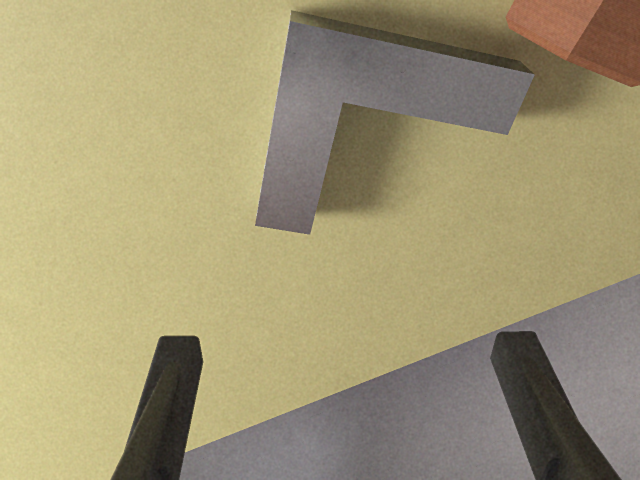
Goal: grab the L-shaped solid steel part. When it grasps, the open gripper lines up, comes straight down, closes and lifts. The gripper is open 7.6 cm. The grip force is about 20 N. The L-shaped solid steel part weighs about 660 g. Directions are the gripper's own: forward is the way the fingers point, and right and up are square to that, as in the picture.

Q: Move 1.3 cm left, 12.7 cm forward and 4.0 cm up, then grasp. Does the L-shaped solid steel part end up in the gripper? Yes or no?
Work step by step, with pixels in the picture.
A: Open fingertips: (206, 50) and (390, 50)
Their height above the table: 0.7 cm
Way in: a finger hits the L-shaped solid steel part at (396, 70).
Answer: No

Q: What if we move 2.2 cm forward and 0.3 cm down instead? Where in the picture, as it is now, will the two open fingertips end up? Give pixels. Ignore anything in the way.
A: (214, 300) and (469, 297)

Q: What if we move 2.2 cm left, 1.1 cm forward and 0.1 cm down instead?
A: (129, 323) and (403, 320)

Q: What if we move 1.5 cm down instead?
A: (208, 386) and (482, 382)

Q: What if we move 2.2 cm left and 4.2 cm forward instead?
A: (154, 253) and (389, 251)

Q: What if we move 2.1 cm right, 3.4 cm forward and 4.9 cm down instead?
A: (291, 373) and (498, 370)

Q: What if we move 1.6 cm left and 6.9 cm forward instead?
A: (188, 208) and (395, 207)

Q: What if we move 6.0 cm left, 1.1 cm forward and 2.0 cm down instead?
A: (12, 370) and (270, 366)

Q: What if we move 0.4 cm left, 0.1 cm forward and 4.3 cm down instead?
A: (206, 444) and (451, 440)
